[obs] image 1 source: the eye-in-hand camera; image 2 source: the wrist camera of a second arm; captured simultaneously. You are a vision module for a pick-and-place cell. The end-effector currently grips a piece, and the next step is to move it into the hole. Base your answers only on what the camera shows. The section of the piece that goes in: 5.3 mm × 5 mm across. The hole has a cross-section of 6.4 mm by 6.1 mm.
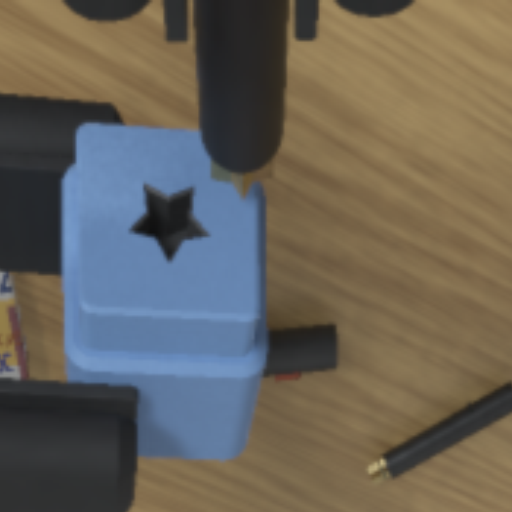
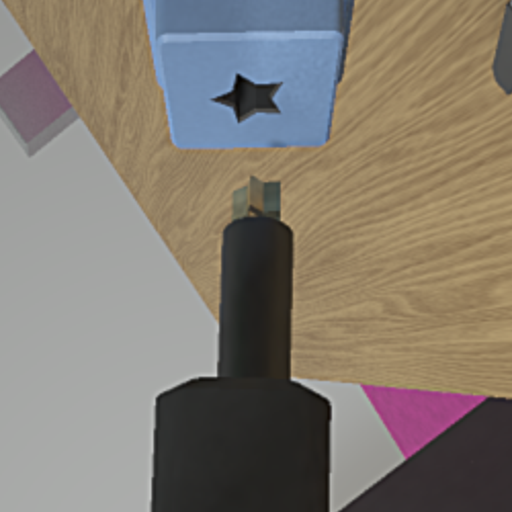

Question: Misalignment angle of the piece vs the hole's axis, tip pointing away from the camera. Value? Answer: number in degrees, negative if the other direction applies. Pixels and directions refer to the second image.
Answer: 6.5

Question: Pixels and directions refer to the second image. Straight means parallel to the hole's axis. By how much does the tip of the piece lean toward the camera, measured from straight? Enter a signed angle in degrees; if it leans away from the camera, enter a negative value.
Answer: -6.5°

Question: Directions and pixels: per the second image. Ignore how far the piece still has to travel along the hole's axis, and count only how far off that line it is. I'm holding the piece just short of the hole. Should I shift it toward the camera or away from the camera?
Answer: I should shift it toward the camera.

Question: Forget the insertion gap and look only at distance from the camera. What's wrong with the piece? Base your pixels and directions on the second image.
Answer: Too far from the camera.

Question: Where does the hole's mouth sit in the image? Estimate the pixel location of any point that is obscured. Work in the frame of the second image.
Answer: (250, 99)

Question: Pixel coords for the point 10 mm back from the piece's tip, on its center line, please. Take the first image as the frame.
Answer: (241, 78)

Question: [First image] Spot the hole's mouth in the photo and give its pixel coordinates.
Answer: (169, 220)

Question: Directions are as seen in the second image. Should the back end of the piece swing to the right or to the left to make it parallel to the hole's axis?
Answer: right

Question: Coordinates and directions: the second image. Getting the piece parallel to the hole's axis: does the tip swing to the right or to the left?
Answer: left

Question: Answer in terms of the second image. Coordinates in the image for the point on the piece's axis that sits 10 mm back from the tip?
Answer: (256, 282)

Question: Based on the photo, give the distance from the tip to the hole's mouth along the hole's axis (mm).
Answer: 5.6

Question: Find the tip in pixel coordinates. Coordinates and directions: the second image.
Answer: (259, 190)

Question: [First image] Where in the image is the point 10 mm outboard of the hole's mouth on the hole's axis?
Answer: (175, 134)

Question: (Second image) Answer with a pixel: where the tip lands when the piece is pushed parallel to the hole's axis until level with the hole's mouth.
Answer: (258, 136)

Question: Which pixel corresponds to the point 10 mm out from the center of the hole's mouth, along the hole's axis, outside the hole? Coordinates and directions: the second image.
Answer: (251, 203)

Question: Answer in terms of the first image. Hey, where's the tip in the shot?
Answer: (242, 168)

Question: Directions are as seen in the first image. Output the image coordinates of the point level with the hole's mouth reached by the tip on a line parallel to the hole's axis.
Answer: (235, 214)

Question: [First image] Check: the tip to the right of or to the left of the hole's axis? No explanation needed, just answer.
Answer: right
